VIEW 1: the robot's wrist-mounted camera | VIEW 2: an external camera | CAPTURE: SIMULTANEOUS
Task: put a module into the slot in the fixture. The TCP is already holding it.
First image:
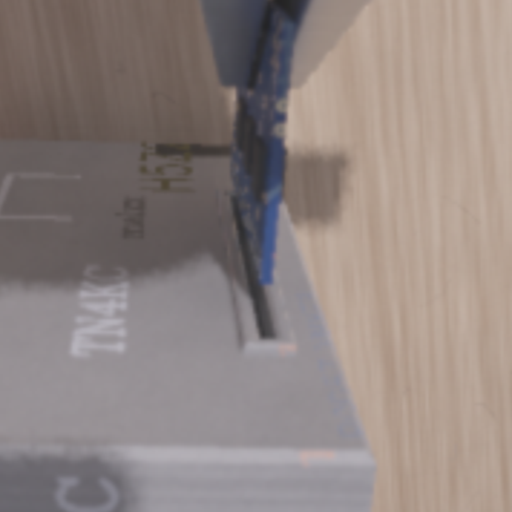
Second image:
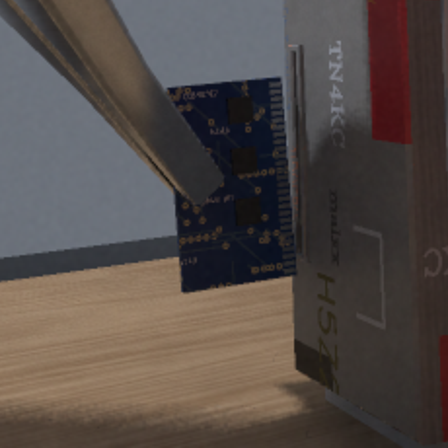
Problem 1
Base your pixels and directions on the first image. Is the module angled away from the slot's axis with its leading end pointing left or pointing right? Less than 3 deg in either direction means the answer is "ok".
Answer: ok
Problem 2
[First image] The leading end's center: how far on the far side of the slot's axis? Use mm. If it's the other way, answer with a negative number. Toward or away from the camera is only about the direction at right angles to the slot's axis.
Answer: 6.3
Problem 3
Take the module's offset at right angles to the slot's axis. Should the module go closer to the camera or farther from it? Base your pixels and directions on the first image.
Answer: Closer
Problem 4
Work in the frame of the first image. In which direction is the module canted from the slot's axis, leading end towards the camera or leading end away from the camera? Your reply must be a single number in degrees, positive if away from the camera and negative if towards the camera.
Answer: -3
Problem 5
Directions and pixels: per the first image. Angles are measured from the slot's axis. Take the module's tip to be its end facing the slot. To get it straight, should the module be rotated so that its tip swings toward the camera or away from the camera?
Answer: Away from the camera
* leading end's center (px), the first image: [247, 221]
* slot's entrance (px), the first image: [249, 252]
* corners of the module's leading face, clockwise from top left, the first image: [230, 175], [238, 176], [271, 283], [259, 283]
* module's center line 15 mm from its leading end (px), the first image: [255, 127]
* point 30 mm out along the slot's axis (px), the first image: [262, 55]
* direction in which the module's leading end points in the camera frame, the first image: [-0.05, 0.94, 0.33]
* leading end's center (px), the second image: [288, 175]
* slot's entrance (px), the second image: [296, 152]
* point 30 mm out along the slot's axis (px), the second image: [198, 158]
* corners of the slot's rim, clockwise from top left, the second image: [291, 53], [294, 53], [301, 253], [297, 251]
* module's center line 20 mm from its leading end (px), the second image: [222, 183]
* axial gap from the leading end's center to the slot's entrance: 2.7 mm
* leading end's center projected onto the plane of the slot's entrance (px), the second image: [296, 174]
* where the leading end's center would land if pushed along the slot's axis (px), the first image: [246, 237]
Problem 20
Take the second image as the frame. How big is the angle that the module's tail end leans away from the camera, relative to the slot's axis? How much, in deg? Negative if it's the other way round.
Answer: 1
